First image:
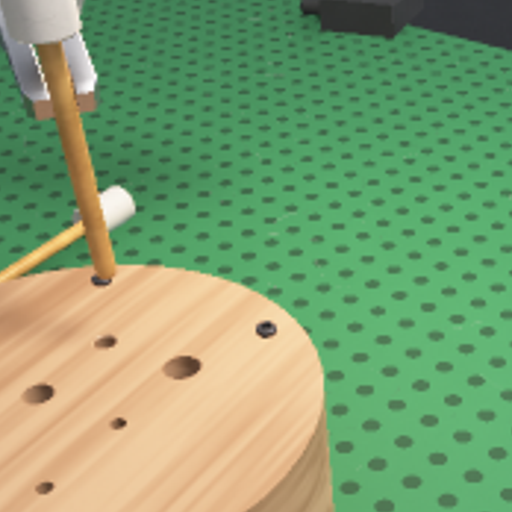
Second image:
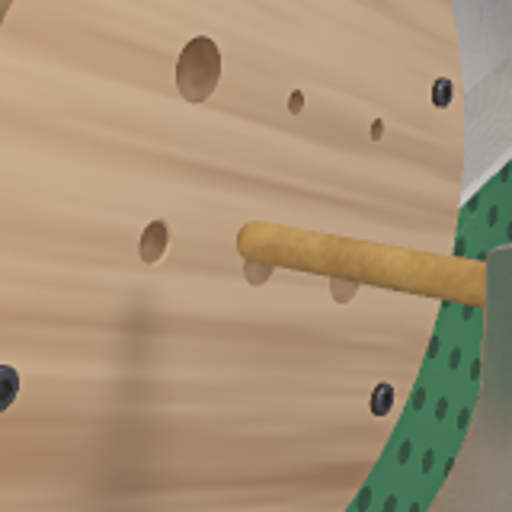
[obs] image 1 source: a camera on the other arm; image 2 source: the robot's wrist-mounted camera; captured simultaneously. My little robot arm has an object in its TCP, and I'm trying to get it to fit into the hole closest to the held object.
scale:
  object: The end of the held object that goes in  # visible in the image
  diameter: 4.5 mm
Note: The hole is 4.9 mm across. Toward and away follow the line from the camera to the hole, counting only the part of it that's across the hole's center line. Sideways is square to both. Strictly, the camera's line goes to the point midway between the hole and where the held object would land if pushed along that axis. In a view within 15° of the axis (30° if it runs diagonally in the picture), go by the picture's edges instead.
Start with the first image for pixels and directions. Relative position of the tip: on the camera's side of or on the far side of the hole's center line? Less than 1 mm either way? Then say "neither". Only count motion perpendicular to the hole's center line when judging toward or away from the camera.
neither
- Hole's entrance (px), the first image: [104, 341]
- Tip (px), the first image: [107, 278]
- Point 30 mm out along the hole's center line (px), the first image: [70, 215]
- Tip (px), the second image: [240, 238]
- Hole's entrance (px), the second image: [155, 243]
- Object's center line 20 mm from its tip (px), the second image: [388, 266]
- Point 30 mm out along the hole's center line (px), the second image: [362, 284]
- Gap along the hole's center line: 14.8 mm
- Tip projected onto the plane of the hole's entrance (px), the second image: [142, 219]
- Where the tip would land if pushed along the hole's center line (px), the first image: [122, 336]
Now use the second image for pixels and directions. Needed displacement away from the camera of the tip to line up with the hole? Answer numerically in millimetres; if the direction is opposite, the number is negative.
3.3
